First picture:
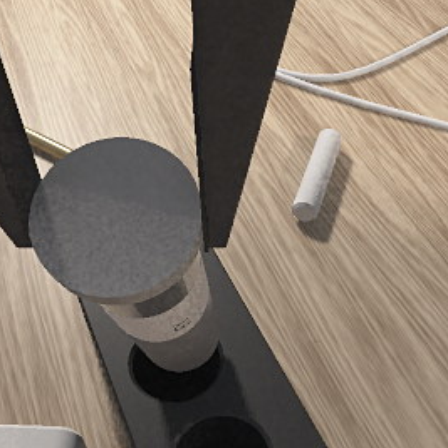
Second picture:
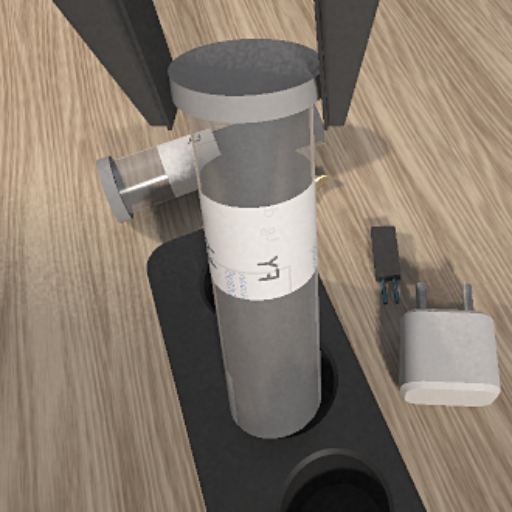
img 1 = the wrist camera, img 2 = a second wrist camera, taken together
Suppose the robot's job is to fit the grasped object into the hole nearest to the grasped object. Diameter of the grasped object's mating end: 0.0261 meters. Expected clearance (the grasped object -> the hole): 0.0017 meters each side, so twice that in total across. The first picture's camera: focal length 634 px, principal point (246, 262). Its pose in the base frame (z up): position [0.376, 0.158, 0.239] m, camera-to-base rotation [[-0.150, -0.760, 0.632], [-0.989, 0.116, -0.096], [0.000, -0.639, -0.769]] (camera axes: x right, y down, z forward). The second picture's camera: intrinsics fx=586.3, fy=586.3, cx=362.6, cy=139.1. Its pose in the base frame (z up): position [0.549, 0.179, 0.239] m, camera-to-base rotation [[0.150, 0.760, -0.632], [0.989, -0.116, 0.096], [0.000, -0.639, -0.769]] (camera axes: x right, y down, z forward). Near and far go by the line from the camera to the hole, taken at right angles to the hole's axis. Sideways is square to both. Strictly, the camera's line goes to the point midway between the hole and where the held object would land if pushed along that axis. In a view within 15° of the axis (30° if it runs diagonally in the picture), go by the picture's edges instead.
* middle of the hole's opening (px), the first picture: (176, 359)
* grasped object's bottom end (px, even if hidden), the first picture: (180, 333)
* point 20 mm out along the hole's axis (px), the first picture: (170, 326)
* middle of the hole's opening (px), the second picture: (285, 380)
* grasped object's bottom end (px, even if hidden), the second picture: (276, 398)
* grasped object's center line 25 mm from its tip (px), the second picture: (270, 337)
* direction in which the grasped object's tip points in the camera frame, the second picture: [-0.02, 0.88, 0.48]
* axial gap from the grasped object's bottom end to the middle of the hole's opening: 6 mm
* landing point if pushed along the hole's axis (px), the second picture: (278, 404)
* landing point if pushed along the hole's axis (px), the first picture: (182, 342)
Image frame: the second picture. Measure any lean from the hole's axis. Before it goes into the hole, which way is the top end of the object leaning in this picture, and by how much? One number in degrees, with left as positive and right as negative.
-9.4°
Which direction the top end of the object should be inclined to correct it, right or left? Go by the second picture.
It should be inclined to the left.
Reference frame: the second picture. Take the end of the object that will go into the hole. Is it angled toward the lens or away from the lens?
Toward the lens
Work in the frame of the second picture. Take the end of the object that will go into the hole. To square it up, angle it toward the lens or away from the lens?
Away from the lens
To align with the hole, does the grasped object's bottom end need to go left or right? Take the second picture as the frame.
right
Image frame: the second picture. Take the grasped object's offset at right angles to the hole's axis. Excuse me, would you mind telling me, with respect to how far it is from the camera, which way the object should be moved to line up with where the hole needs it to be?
Farther from the camera
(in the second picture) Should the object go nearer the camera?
No
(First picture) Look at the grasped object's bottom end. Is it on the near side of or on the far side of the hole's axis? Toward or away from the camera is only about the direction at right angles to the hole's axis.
far side
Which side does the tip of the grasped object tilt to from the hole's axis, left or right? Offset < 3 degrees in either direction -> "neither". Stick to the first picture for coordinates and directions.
right
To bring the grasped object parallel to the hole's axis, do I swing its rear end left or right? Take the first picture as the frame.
right
